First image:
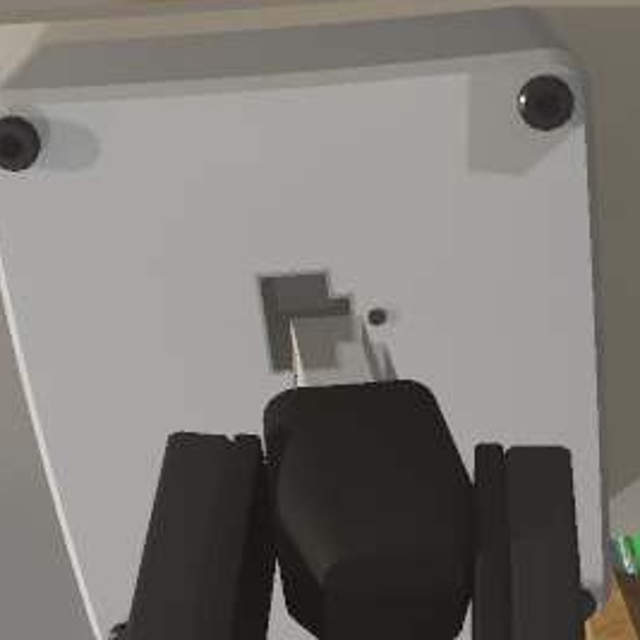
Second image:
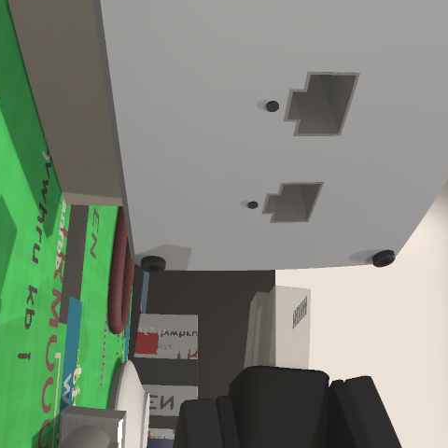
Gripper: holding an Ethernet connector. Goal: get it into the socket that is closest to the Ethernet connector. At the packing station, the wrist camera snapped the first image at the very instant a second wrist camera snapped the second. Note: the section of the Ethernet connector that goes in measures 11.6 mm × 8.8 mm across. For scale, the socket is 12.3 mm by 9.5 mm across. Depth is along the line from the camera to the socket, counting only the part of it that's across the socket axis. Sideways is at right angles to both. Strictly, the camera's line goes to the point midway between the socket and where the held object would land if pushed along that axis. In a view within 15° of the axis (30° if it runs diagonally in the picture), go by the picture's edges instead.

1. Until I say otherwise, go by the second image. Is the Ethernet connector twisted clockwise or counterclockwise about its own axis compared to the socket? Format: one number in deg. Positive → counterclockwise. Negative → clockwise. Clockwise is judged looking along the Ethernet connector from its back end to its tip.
-5
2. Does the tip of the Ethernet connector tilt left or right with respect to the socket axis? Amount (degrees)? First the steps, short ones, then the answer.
Tip at (282, 299)
20 mm back along its center line: (275, 406)
If it were straight, that would be at (289, 407)
The difference has a component of 14.5 px left
At about 6.15 px/mm, that's 14.5 / 6.15 = 2.4 mm
Its back end leans asin(2.4 / 20) = 7° that way, so its tip points right
So: 7° right
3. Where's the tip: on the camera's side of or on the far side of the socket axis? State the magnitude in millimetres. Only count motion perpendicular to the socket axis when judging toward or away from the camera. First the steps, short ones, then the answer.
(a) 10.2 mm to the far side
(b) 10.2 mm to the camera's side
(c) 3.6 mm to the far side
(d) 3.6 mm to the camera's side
The second image: tip at (282, 299), socket at (295, 203)
The first image: tip at (327, 367), socket at (299, 323)
Let g be the gap along the axis, d the offset away from the second image's camera, and s the offset to the right in the second image
s ≈ -4.8 mm
In the second image it looks 17.1 mm out along the axis: 0.83 g + 0.56 d + 0.02 s = 17.1
In the first image it looks 4.2 mm out along the axis: 0.48 g - 0.8 d + 0.36 s = 4.2
Solving: g = 18.3 mm, d = 3.6 mm
So: c
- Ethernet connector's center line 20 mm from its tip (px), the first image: (360, 485)
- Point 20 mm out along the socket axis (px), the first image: (295, 418)
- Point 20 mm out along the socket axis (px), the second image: (309, 296)
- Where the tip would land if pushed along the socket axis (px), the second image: (274, 217)
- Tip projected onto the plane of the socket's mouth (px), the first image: (326, 284)
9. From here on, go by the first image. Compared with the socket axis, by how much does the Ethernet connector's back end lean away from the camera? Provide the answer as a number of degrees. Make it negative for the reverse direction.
-1
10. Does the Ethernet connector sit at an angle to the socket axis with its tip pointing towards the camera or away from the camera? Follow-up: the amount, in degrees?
1° away
